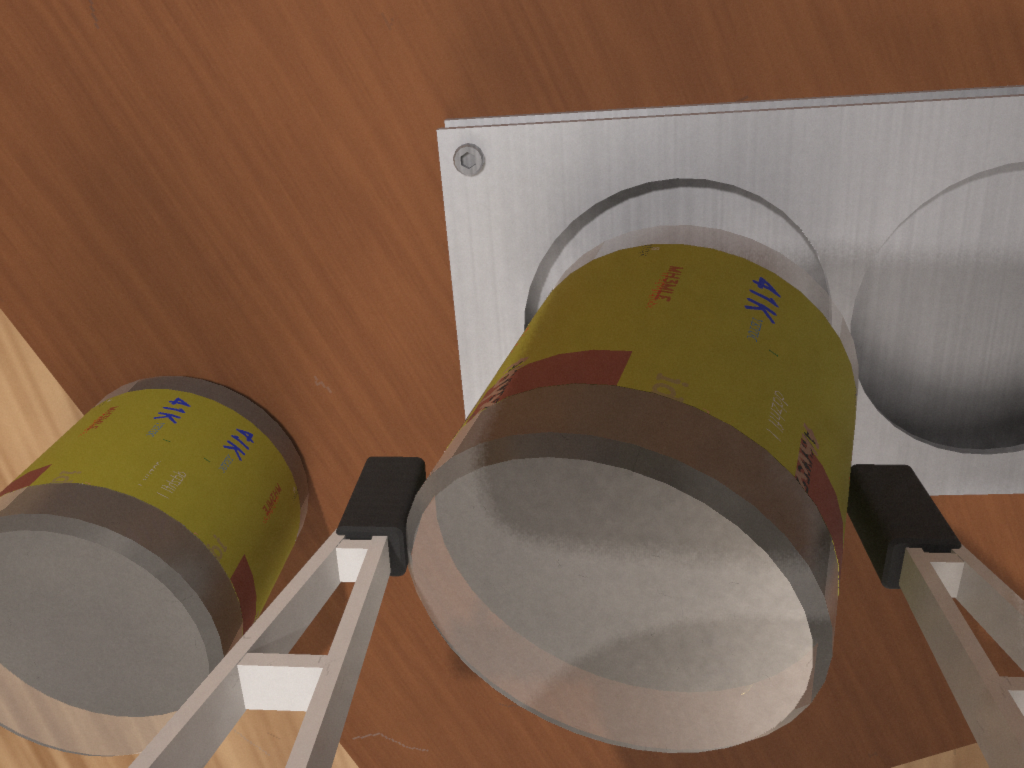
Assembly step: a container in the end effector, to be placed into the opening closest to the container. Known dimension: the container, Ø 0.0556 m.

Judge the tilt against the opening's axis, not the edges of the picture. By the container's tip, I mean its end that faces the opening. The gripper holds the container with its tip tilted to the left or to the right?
The tip is tilted to the right.

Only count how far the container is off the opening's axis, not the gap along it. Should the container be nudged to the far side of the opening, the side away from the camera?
Yes

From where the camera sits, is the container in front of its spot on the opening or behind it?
in front

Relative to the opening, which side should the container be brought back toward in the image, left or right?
Left

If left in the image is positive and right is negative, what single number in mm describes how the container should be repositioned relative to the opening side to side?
+1 mm

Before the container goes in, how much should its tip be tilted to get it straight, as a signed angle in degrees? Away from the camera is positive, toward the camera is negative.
+5°
